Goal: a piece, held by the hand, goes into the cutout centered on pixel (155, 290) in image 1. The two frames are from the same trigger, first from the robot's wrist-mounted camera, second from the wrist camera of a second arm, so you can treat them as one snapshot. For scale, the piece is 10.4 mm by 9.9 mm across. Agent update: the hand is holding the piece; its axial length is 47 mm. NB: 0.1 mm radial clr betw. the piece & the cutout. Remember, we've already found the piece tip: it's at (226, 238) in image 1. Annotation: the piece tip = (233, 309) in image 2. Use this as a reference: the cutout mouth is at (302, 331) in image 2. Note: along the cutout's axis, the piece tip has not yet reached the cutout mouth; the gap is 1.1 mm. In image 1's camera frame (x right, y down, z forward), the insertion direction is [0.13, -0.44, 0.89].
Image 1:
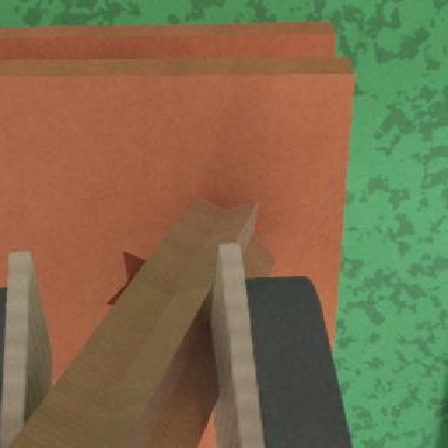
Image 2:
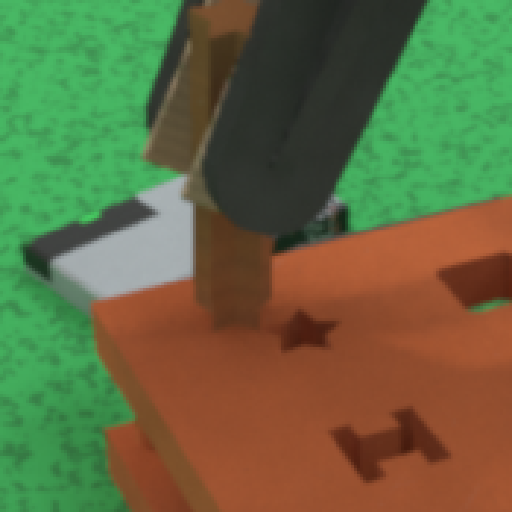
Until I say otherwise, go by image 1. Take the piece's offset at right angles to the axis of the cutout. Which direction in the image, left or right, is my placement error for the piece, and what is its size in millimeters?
Right, 6.4 mm
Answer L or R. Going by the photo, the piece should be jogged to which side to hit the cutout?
L
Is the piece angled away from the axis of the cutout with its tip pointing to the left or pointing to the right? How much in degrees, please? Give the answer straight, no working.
Right, 10.5 deg
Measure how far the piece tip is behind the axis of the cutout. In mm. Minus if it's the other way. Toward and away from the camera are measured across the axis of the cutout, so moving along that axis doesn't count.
-7.8
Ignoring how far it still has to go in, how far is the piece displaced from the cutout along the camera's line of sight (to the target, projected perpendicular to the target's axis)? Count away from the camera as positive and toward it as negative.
-7.8 mm
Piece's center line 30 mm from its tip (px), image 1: (136, 394)
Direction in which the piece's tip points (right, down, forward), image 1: [0.31, -0.41, 0.86]
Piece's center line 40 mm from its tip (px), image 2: (234, 64)
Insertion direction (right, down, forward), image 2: [0.00, 0.83, 0.56]
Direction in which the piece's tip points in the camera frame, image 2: [-0.07, 0.72, 0.69]
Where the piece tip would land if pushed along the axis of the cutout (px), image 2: (234, 316)
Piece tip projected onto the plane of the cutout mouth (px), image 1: (226, 234)
